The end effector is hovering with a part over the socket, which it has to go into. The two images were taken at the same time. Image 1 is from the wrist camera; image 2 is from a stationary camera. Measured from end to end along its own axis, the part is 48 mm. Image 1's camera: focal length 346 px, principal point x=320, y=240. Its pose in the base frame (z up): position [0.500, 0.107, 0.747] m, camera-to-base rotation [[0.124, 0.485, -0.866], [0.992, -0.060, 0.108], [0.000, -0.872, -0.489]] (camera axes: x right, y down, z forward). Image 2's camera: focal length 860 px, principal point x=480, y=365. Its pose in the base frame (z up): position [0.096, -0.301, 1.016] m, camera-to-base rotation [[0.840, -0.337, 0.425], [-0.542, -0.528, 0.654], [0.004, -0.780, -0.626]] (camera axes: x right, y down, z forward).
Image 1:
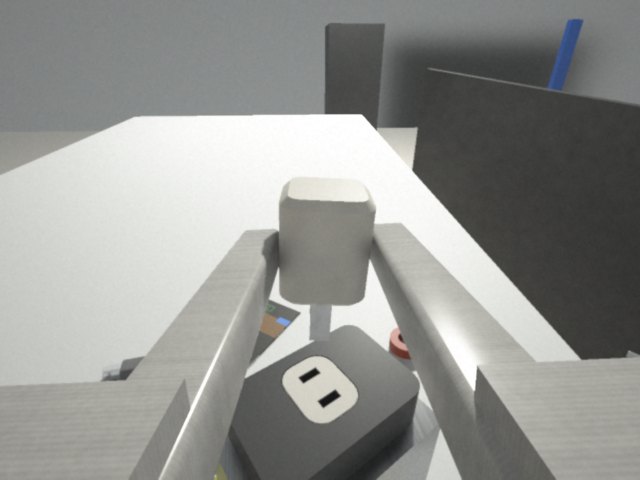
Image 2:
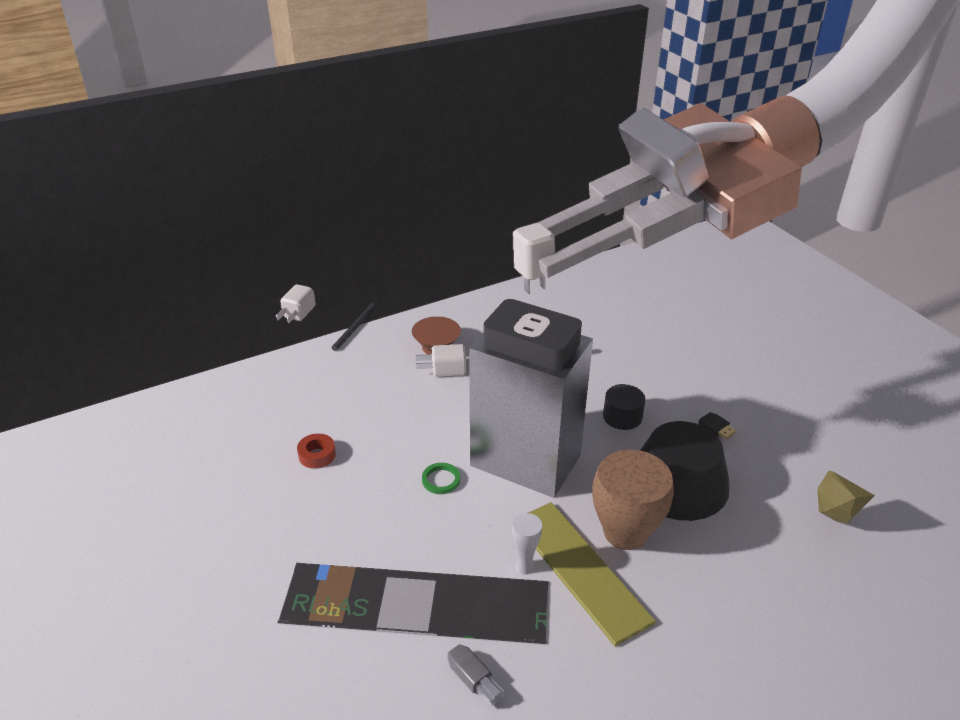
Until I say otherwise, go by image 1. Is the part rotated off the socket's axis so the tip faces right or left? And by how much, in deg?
3° left

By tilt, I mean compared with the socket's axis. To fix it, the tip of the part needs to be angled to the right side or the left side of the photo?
It needs to be angled to the right side.

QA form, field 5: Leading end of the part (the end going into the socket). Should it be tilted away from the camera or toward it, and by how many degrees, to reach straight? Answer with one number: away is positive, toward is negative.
2°

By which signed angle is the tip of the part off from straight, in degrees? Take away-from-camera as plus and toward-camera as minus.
-2°

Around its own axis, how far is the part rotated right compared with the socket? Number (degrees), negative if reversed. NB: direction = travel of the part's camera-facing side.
-35

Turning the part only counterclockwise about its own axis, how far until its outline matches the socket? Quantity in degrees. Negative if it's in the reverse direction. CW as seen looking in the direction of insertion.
35

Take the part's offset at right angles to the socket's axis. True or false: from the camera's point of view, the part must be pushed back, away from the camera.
True

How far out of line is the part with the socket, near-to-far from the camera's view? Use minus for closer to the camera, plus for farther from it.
-0.8 mm

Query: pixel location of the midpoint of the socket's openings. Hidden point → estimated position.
x=319, y=386

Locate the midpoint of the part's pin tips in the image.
x=318, y=326

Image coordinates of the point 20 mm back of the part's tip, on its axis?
x=322, y=275

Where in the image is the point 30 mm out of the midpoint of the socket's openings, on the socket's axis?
x=319, y=326

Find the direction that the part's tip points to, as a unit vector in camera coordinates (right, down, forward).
[-0.05, 0.89, 0.45]

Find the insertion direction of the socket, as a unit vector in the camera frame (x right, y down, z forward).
[0.00, 0.87, 0.49]

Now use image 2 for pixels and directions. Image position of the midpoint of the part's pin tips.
x=534, y=289

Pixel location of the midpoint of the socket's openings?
x=532, y=324

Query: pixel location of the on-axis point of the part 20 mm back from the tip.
x=534, y=266

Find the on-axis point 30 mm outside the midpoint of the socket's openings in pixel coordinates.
x=533, y=291

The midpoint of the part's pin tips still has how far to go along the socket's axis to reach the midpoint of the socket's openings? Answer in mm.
31.0 mm

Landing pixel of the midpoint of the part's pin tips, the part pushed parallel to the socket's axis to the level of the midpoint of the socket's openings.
x=533, y=324

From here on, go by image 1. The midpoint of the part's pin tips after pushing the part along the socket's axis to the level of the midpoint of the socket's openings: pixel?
x=318, y=388
